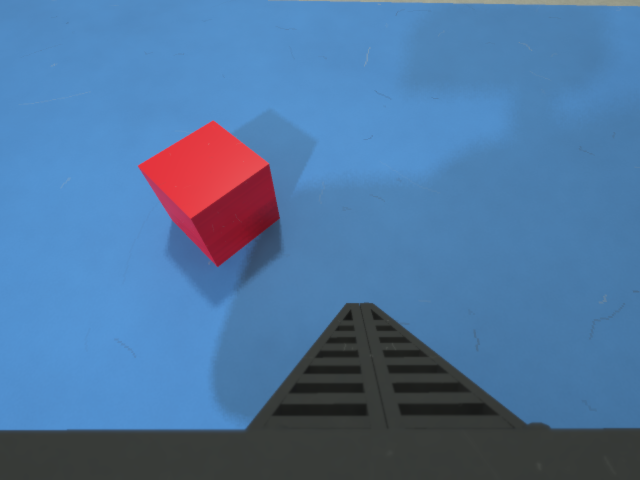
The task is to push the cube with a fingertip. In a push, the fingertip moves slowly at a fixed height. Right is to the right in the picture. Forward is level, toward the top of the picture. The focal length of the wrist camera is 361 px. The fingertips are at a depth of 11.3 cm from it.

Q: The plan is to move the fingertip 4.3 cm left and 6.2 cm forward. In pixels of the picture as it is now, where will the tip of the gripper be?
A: (243, 172)

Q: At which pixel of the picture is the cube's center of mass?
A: (215, 194)

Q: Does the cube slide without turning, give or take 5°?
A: No.
